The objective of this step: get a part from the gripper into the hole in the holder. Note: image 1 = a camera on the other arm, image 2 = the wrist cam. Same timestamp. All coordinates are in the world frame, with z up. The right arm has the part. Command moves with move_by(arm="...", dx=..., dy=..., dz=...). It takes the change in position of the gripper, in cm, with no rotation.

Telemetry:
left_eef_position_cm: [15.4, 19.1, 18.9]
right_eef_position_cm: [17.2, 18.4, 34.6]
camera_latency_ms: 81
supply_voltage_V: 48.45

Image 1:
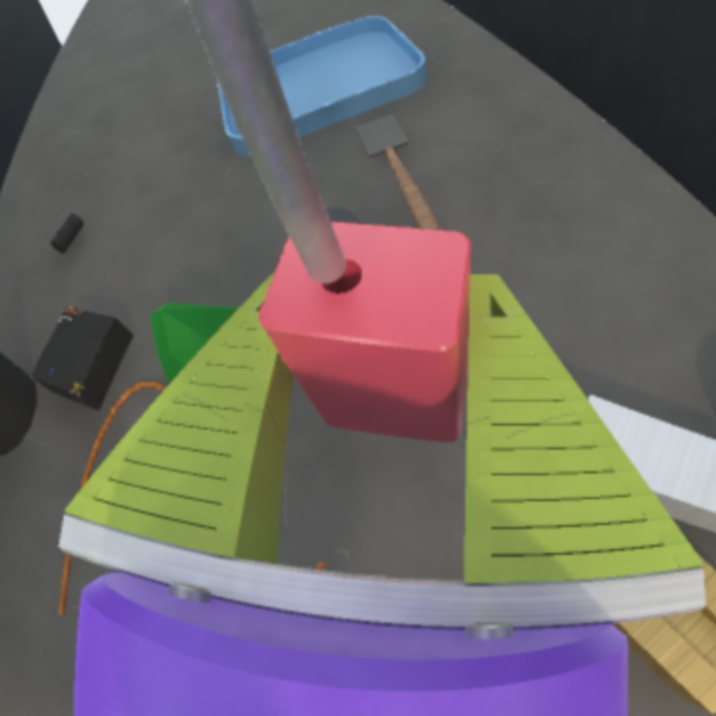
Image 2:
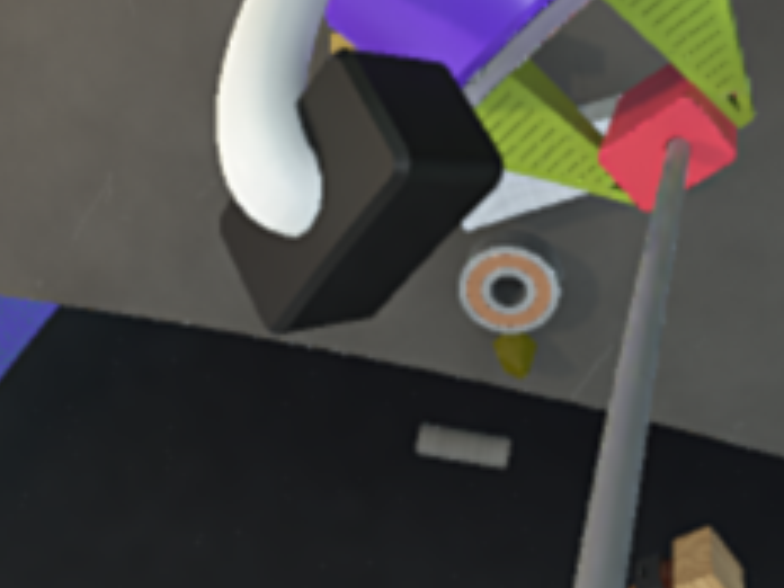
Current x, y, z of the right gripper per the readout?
[17.2, 18.4, 34.6]
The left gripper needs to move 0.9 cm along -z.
move_by(arm="left", dx=0.0, dy=0.0, dz=-0.9)
